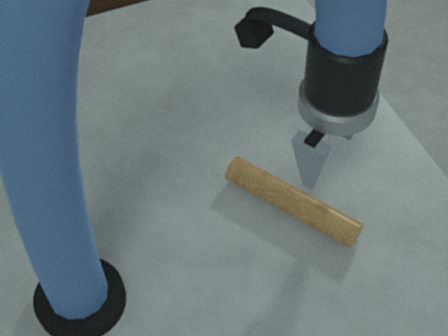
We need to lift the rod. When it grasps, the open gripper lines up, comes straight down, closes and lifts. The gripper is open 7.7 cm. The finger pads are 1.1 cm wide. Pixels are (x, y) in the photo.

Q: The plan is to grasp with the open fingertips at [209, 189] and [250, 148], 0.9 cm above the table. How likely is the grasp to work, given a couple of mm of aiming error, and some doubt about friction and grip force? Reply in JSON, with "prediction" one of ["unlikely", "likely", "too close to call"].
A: {"prediction": "too close to call"}
